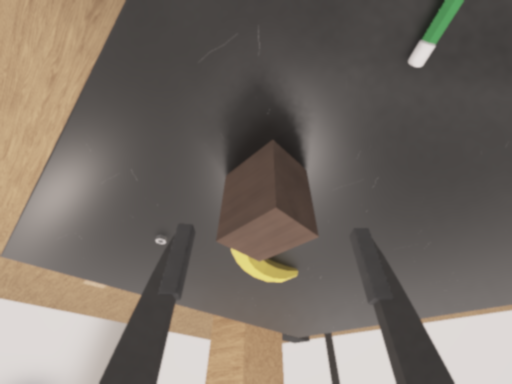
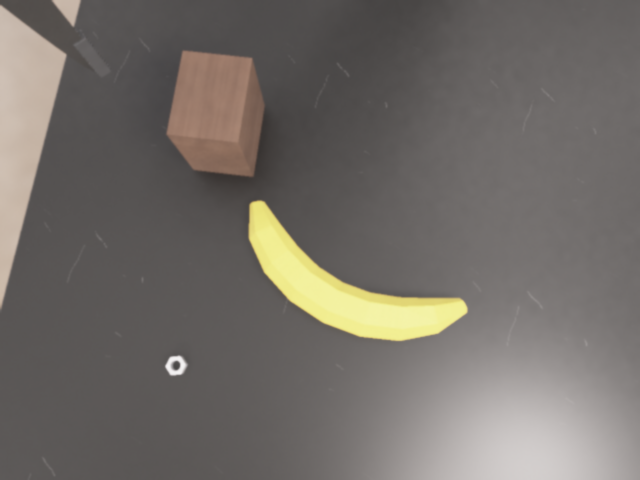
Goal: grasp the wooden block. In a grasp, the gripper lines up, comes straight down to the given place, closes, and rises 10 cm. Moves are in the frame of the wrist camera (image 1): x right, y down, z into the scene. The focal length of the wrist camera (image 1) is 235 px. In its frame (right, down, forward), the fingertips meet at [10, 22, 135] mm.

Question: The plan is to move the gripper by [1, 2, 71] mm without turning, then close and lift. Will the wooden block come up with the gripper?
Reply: Yes.

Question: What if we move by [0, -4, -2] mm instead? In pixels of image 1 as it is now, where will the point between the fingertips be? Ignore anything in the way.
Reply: [273, 223]

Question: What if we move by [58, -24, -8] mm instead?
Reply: [381, 187]

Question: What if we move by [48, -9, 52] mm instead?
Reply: [328, 208]

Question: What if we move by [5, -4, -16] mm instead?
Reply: [284, 227]

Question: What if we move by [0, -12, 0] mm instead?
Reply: [272, 209]

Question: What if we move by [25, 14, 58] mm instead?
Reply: [297, 235]

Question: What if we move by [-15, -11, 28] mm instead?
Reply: [247, 207]

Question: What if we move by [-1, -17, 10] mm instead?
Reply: [269, 199]
